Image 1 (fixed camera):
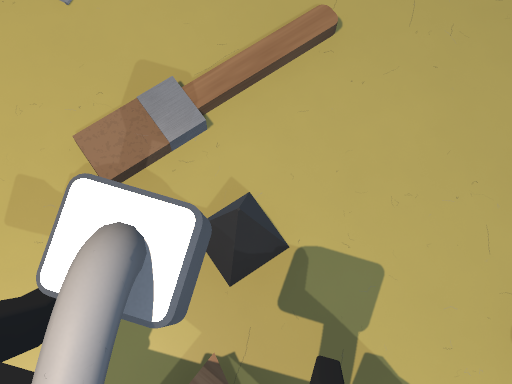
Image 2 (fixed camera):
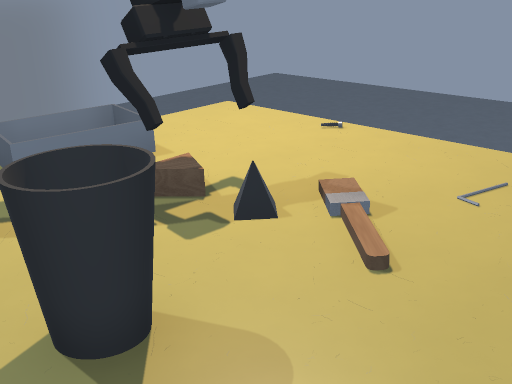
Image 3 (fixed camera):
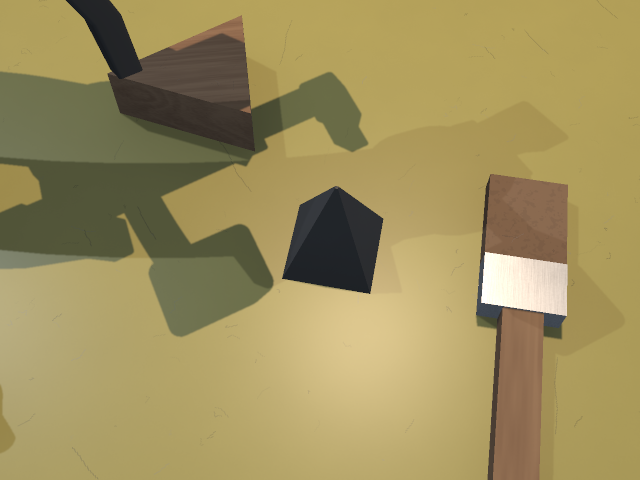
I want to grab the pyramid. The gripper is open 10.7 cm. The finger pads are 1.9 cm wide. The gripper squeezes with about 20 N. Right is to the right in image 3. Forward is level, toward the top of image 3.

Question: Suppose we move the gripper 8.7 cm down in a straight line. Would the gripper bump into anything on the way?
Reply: Yes
